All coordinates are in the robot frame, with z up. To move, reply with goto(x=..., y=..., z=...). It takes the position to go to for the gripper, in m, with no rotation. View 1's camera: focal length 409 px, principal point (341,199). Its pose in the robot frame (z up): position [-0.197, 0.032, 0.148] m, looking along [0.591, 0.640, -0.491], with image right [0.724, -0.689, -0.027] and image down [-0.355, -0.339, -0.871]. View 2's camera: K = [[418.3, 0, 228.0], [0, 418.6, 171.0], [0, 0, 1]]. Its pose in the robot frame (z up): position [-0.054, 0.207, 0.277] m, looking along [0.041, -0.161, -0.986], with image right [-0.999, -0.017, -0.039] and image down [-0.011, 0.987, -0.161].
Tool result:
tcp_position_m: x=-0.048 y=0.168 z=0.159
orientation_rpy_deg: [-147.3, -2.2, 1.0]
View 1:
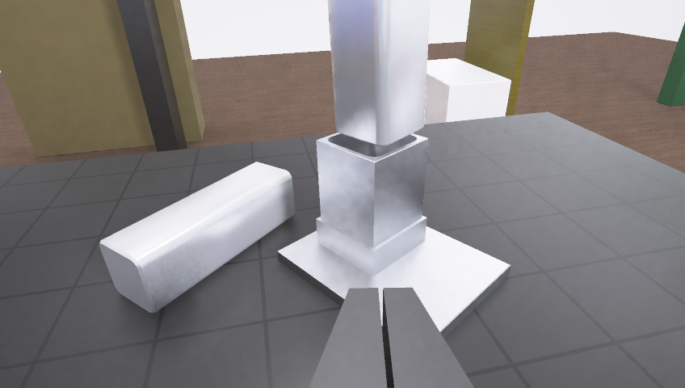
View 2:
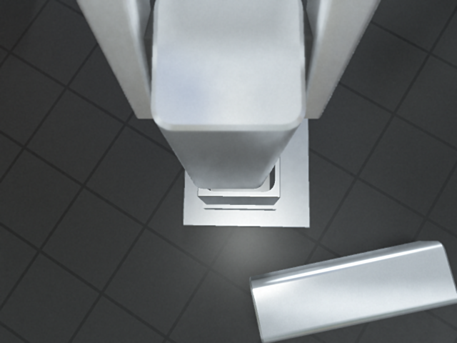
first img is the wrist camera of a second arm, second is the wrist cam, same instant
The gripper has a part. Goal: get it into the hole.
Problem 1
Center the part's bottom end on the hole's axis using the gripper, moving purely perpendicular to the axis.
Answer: goto(x=-0.053, y=0.168, z=0.159)

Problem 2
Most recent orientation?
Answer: [-147.3, -2.2, 1.0]

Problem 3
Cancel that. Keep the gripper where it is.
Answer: goto(x=-0.048, y=0.168, z=0.159)
